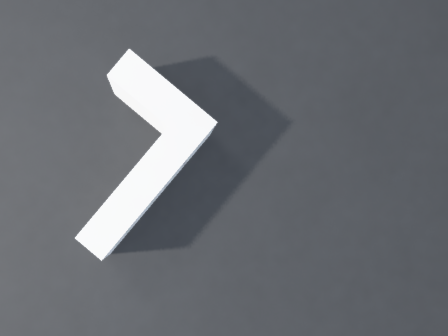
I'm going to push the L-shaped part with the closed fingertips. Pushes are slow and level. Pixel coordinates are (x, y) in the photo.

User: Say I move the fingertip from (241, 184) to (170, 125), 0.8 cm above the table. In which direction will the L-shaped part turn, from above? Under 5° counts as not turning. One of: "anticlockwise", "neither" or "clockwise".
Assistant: anticlockwise
